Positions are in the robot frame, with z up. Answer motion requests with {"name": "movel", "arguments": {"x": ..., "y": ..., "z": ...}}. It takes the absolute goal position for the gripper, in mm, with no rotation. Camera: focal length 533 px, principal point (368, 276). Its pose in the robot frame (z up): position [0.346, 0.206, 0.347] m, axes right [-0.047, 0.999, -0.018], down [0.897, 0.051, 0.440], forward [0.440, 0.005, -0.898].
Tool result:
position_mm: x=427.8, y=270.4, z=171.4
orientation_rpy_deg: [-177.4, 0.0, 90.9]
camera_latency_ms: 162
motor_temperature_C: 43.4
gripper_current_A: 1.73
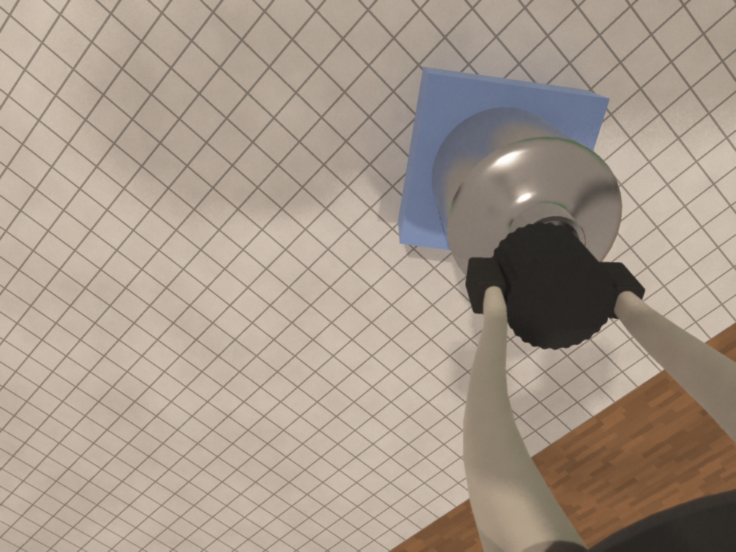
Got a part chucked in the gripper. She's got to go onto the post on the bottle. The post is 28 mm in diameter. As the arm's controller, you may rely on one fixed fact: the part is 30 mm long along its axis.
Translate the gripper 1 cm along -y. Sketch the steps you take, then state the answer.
Now at x=427.8, y=270.4, z=171.4
Move by x=0.0, y=-10.0, z=0.0
x: 427.8 + 0.0 = 427.8
y: 270.4 - 10.0 = 260.4
z: 171.4 + 0.0 = 171.4
=> {"name": "movel", "arguments": {"x": 427.8, "y": 260.4, "z": 171.4}}

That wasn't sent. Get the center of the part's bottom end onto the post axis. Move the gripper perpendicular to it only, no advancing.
{"name": "movel", "arguments": {"x": 426.2, "y": 280.4, "z": 171.4}}
